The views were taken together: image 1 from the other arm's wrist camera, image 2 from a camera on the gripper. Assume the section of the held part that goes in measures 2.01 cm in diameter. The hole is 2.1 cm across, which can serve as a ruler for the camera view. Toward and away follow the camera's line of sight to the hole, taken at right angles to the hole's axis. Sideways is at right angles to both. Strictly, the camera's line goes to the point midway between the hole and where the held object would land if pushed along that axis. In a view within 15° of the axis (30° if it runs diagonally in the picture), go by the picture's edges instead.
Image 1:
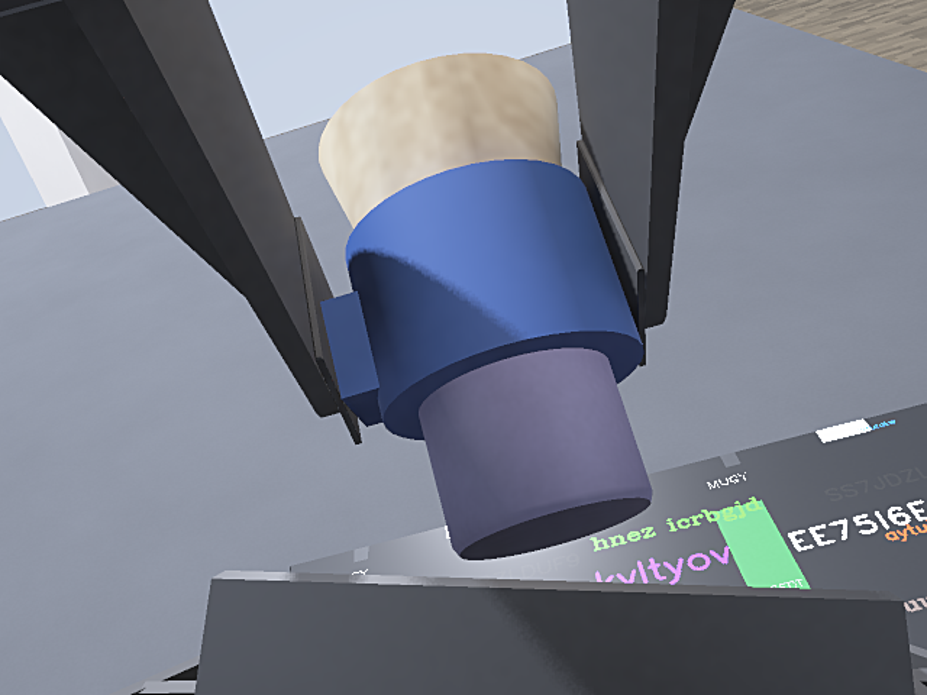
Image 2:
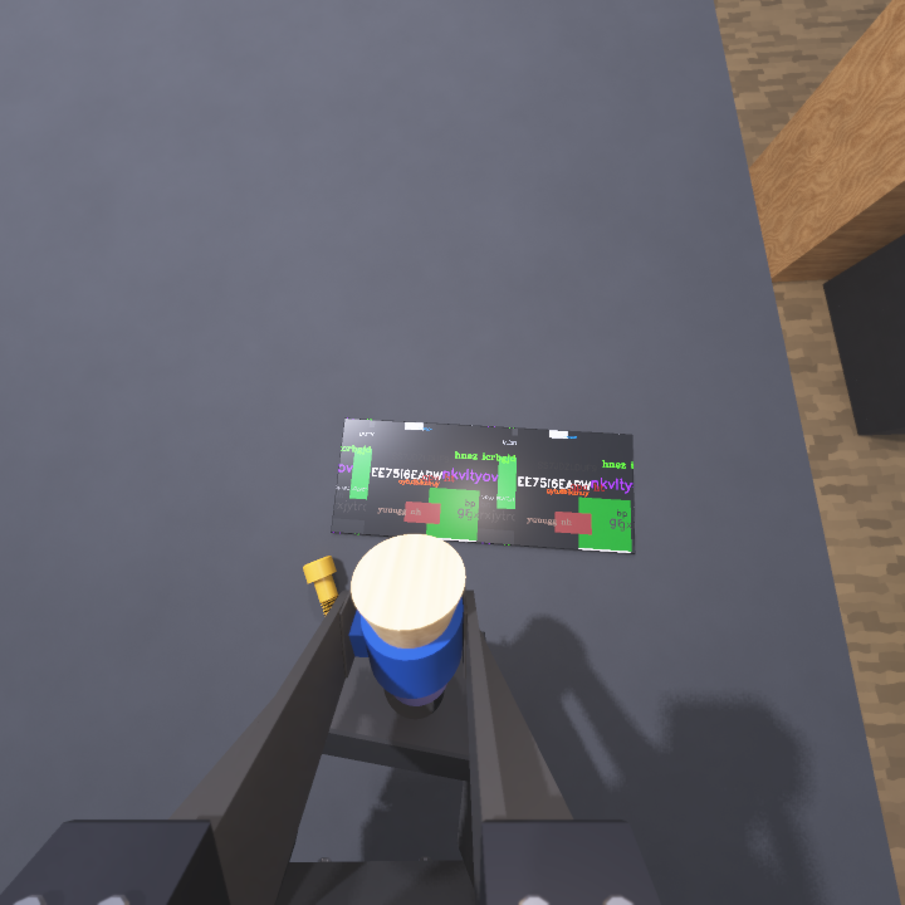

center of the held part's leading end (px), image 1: (555, 530)
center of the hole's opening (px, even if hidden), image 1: (557, 605)
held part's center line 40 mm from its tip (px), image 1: (453, 183)
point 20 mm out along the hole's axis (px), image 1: (560, 402)
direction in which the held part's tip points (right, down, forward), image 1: [0.25, 0.90, -0.36]
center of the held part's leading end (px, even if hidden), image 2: (419, 670)
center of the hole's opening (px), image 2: (414, 681)
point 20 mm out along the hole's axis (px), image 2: (431, 648)
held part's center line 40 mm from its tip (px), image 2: (410, 591)
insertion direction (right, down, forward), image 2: [-0.30, 0.83, 0.47]
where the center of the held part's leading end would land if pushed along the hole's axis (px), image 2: (413, 681)
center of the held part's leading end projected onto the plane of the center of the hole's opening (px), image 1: (554, 605)
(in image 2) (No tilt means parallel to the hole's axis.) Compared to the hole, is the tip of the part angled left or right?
Right.
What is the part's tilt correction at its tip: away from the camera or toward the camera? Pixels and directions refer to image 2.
The tip needs 8° toward the camera.
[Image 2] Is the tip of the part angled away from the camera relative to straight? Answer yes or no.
yes
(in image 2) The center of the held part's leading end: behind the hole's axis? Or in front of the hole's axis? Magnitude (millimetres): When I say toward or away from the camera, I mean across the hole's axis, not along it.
0 mm
